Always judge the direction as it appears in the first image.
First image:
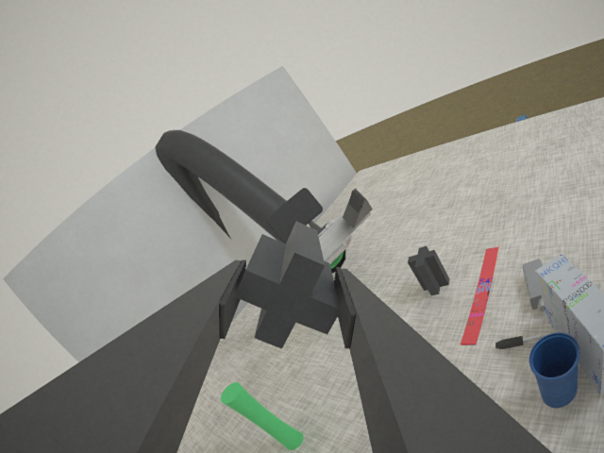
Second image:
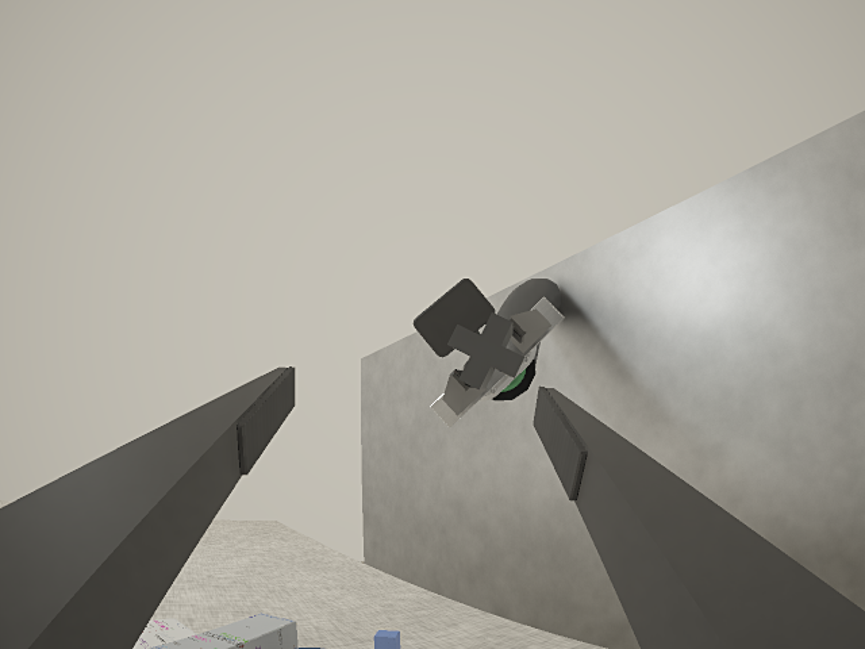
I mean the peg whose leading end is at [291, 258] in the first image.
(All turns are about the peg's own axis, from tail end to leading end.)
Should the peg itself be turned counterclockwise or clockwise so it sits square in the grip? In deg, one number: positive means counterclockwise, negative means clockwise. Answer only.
20

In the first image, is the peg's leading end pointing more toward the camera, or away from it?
Away
